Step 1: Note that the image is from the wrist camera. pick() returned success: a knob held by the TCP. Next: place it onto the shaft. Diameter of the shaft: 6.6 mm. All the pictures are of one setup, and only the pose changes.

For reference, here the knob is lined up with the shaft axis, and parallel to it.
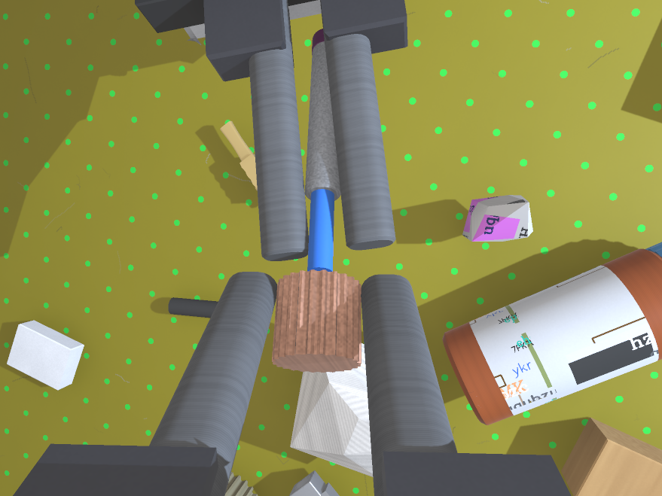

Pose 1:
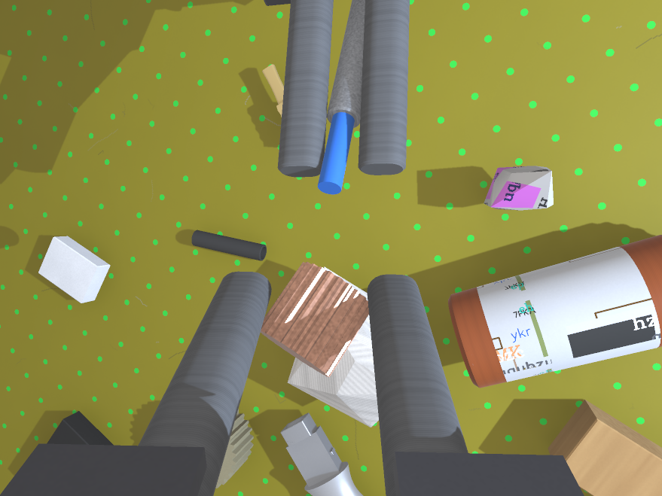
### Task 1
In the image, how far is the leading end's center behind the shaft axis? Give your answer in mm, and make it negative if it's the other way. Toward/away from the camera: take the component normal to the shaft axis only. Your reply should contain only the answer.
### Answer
1.7
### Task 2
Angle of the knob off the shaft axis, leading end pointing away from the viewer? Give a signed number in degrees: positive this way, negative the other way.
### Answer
-7
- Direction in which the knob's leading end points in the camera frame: [0.54, -0.80, 0.25]

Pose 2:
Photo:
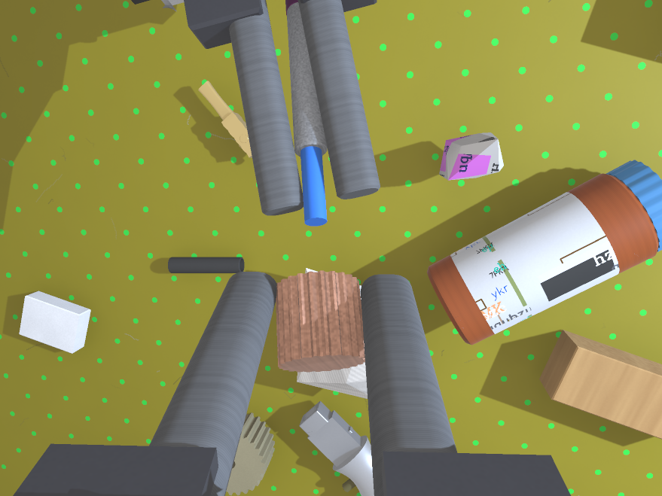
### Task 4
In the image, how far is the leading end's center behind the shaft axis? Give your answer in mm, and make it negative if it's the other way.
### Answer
-11.6
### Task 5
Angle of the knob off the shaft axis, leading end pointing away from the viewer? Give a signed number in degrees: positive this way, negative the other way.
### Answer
4
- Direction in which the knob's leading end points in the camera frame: [-0.08, -0.92, 0.37]

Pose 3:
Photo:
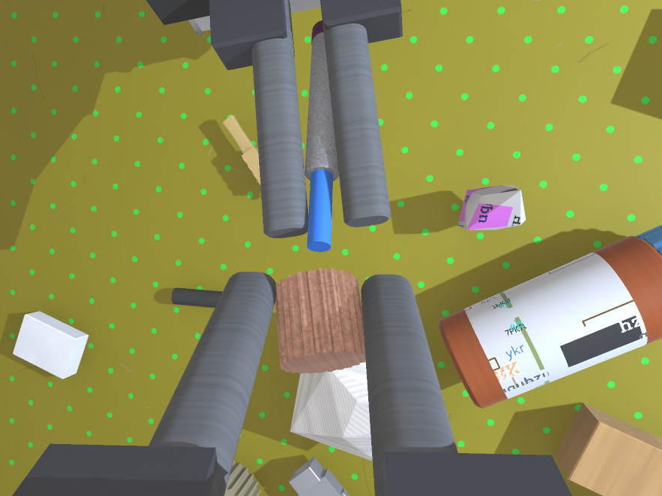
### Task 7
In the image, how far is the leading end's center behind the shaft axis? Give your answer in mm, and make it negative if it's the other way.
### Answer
-3.4
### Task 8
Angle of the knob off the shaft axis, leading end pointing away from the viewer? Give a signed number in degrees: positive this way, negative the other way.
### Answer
1
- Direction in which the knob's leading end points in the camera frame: [-0.12, -0.90, 0.41]

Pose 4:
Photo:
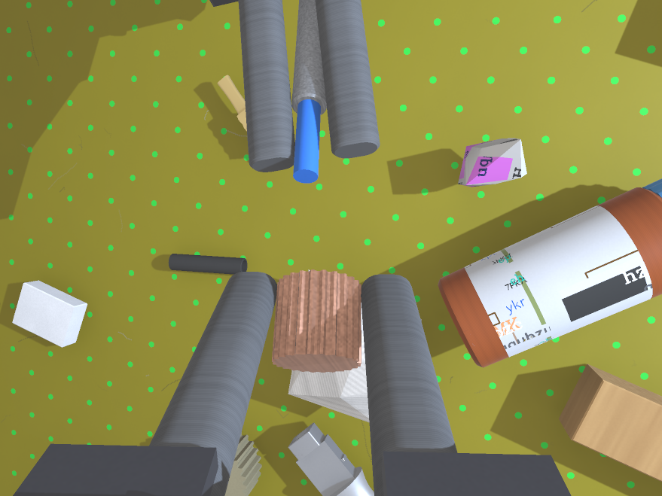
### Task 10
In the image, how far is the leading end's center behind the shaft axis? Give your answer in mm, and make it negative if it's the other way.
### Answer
7.7
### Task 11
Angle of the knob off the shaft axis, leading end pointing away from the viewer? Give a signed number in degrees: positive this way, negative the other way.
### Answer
0
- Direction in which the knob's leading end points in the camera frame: [0.02, -0.91, 0.40]

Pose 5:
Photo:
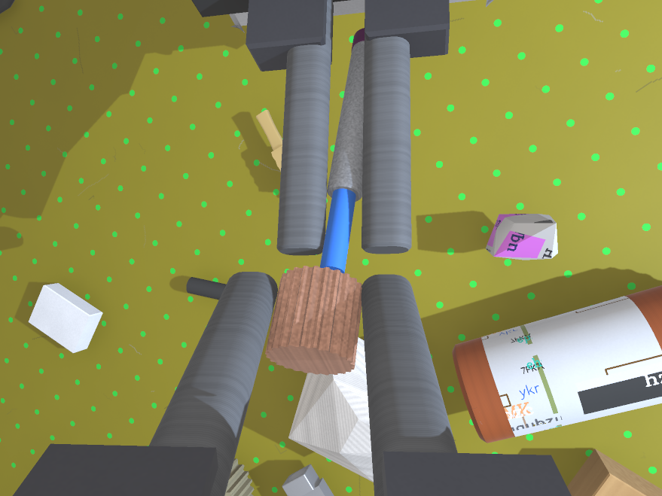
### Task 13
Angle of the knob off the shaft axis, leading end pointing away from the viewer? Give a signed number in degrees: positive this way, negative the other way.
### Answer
5
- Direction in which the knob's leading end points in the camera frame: [0.13, -0.87, 0.48]

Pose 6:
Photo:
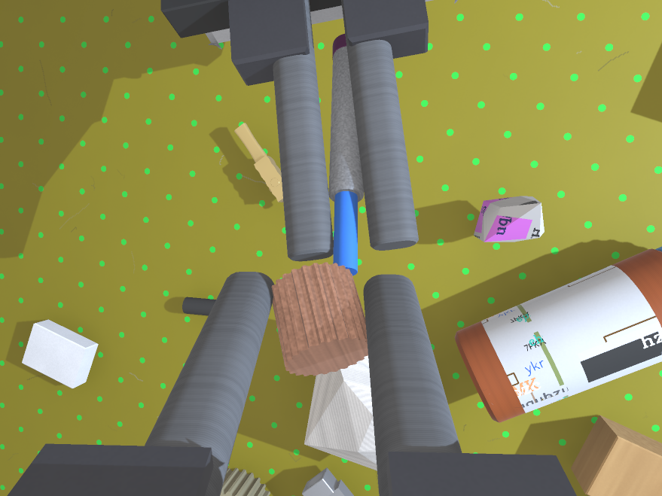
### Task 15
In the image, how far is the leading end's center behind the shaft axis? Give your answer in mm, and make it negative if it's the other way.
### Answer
-3.1
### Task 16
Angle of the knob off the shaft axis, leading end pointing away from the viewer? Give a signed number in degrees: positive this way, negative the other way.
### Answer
8
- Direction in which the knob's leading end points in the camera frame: [-0.24, -0.83, 0.51]

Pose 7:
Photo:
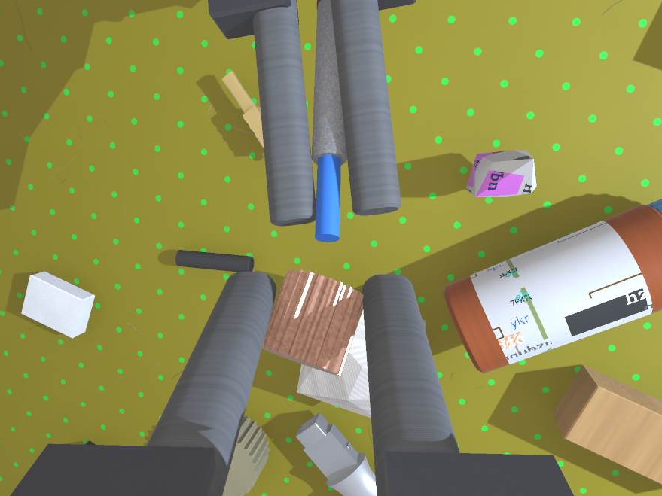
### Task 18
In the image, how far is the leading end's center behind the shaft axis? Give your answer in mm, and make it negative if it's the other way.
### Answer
-1.5
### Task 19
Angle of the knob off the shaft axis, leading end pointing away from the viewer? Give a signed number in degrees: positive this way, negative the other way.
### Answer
-2
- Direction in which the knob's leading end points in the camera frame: [0.32, -0.91, 0.25]
